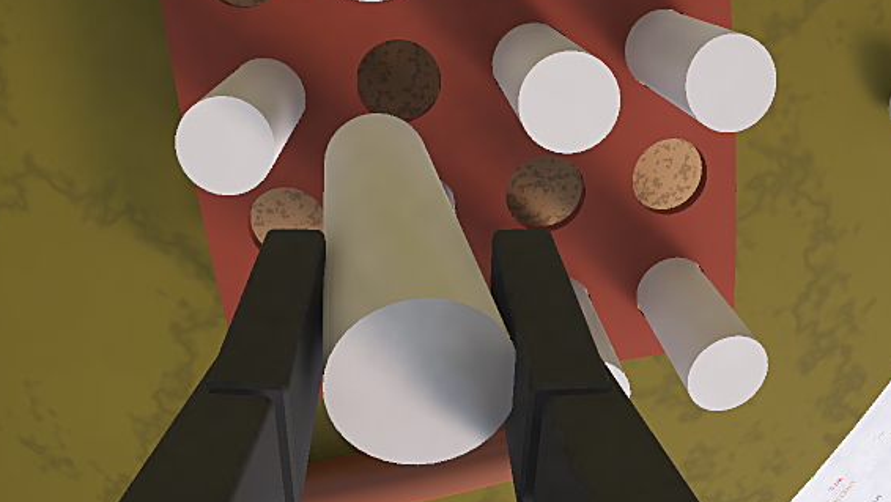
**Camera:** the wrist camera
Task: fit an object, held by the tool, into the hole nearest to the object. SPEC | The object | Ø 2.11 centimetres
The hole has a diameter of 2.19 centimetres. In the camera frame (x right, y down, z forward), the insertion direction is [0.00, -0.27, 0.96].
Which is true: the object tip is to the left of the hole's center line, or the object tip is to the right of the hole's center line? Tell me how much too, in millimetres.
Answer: 4 mm left
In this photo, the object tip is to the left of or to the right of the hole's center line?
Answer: left
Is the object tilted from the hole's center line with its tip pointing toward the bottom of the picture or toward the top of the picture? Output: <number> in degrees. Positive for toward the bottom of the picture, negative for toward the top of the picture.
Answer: 0
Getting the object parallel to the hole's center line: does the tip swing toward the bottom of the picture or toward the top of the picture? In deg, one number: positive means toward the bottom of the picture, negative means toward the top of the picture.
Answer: 0
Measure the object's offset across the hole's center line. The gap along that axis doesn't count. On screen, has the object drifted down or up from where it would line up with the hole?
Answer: Down
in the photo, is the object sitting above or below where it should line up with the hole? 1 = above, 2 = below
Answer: 2
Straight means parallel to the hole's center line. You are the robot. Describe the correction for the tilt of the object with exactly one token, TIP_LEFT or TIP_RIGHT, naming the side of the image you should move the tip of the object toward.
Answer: TIP_RIGHT
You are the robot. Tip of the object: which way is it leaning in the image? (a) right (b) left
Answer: b
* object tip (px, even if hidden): [375, 162]
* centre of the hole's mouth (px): [398, 81]
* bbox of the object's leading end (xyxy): [329, 117, 421, 205]
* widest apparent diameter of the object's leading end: 92 px
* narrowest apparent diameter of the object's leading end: 88 px
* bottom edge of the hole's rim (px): [398, 123]
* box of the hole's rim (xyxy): [355, 39, 441, 123]
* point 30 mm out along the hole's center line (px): [396, 106]
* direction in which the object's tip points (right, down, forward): [-0.10, -0.27, 0.96]
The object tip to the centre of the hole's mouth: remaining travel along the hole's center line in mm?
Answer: Unclear from nearly end-on: probably 35 to 57 mm. A look from the side would settle it.
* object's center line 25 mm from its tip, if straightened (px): [370, 202]
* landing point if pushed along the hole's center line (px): [382, 114]
